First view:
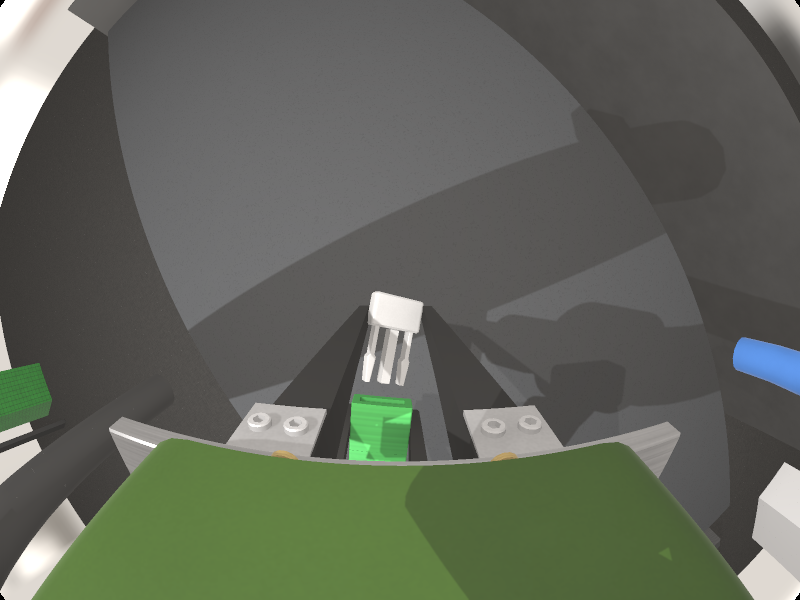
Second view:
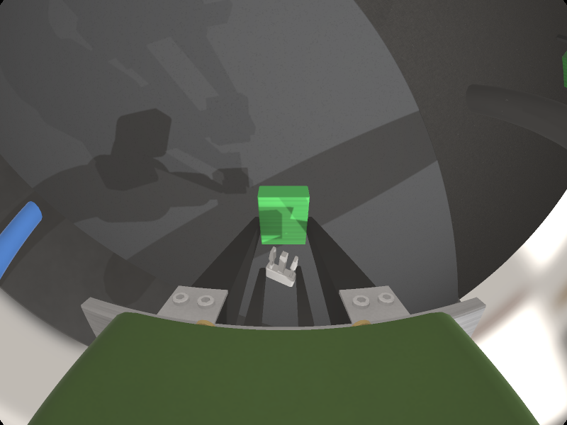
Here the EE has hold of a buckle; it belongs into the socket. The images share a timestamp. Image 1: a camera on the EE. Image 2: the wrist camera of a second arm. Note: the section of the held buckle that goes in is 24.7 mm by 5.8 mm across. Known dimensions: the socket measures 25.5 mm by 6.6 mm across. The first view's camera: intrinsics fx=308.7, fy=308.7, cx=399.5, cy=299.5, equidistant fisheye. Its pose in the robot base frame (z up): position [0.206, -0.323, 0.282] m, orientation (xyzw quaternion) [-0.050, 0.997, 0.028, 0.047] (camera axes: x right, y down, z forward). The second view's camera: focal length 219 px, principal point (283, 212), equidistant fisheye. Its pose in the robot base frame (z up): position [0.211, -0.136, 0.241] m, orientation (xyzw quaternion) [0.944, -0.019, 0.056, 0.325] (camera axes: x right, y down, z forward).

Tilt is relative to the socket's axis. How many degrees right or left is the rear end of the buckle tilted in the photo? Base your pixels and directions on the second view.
5.1° left.

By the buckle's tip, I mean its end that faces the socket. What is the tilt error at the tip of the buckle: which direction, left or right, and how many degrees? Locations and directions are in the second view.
Right, 5.1°

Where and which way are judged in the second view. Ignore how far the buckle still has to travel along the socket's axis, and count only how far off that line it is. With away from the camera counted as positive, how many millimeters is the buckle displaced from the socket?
-5.4 mm

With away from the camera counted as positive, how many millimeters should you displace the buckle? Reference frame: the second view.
5.4 mm

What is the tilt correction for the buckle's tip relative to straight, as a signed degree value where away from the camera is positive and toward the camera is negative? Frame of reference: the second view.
+10.3°

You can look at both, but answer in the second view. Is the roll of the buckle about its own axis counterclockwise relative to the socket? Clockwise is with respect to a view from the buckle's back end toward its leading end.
yes

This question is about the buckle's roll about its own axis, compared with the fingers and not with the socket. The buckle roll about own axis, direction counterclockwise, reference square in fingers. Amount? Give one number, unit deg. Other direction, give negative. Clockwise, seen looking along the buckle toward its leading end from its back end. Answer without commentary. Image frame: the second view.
+25.2
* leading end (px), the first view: (382, 382)
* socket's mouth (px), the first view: (382, 401)
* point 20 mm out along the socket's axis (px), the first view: (385, 367)
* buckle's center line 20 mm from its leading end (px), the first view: (389, 346)
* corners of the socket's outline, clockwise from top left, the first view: (360, 396), (404, 400), (405, 405), (359, 400)
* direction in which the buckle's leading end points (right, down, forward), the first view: [-0.18, 0.98, -0.11]
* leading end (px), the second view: (284, 254)
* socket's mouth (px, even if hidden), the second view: (283, 238)
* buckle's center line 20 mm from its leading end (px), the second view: (282, 265)
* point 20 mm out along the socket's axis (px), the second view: (283, 255)
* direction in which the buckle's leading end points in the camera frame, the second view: [0.09, -0.67, -0.74]
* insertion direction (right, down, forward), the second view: [0.00, -0.79, -0.61]
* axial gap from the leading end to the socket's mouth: 12.9 mm
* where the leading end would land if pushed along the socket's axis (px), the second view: (284, 243)
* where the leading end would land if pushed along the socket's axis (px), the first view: (380, 404)
